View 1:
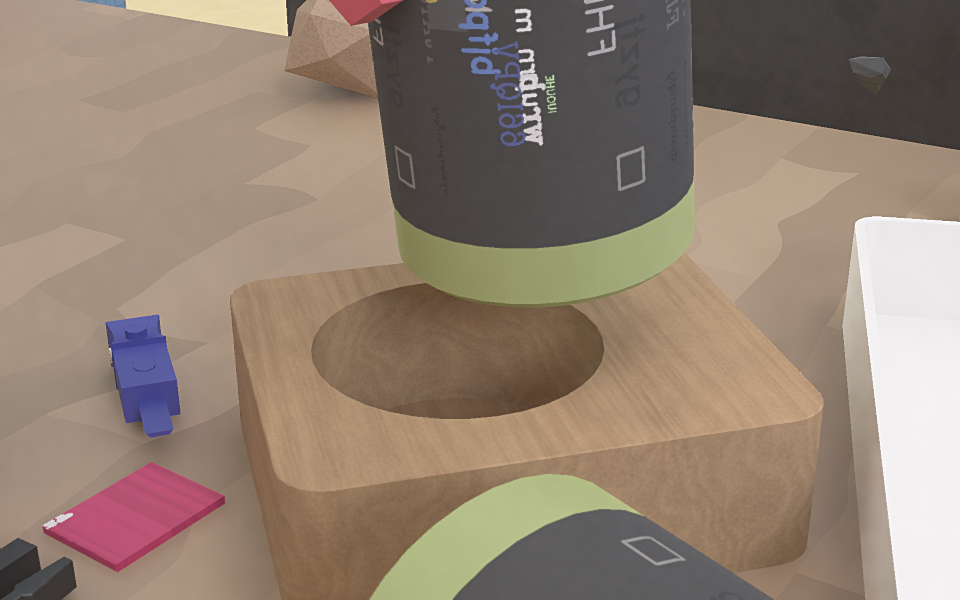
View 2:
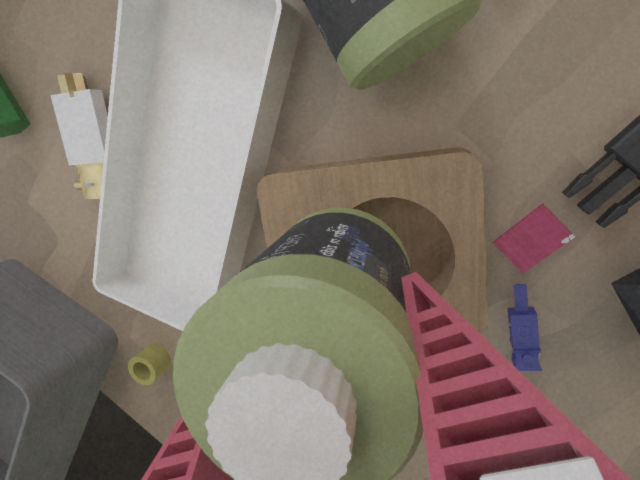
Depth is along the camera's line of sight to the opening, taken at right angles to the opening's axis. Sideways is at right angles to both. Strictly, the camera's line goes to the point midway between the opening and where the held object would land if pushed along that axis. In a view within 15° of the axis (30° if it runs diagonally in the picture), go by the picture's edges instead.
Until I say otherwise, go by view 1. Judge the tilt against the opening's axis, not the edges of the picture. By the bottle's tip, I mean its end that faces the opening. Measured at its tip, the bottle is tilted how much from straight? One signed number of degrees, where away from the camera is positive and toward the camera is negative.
+3°

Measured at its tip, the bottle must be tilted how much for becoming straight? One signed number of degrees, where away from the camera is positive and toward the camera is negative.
-3°

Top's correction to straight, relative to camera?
3° away from the camera.

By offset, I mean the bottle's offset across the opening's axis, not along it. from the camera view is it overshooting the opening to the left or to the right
to the right

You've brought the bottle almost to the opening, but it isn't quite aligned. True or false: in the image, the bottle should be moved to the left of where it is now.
True

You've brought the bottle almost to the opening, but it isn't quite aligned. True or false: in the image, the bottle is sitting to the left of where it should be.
False

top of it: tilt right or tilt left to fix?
right

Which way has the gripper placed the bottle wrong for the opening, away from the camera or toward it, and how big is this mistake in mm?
Away from the camera, 3.3 mm.
